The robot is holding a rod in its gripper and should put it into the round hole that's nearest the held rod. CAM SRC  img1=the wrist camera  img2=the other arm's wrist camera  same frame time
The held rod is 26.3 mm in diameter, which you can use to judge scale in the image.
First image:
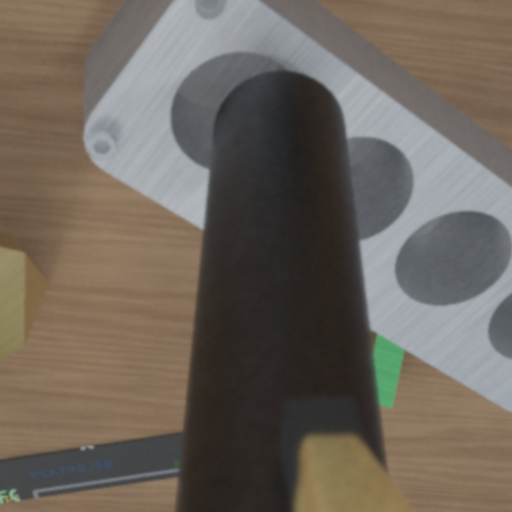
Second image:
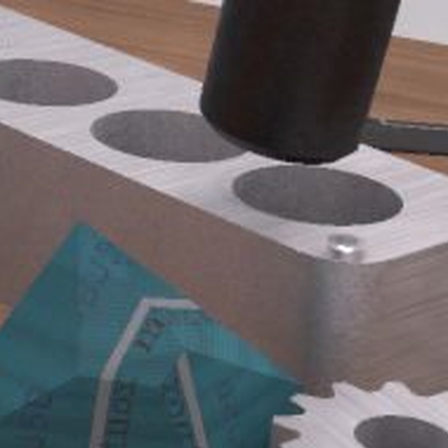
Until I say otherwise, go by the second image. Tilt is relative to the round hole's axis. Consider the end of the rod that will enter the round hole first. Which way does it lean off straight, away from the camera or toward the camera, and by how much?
Away from the camera, 2.1°
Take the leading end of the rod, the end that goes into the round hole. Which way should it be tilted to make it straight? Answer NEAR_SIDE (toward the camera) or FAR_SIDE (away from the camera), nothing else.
NEAR_SIDE
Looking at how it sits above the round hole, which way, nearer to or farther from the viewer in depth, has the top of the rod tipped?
Toward the viewer
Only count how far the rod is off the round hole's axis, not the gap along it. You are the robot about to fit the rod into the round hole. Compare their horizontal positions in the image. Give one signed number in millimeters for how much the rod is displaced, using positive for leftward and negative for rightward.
+7.6 mm
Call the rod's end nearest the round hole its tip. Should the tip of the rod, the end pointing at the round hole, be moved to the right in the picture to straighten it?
Yes
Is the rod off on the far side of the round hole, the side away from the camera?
No
